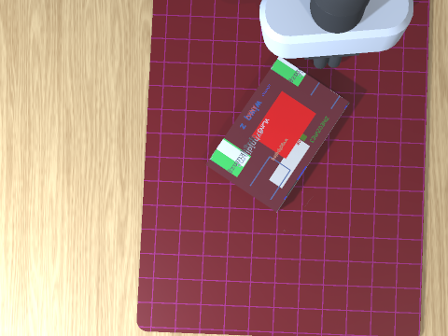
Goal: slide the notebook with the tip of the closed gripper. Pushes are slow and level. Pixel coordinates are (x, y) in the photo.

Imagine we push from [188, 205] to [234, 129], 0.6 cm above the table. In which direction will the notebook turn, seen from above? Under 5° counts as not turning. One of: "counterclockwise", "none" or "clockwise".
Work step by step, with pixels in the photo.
In the photo, it goes mostly up.
The center of mass is at [277, 134].
The push's line passes left of the center of mass.
Pushing up, left of the center of mass, turns it clockwise.
Answer: clockwise
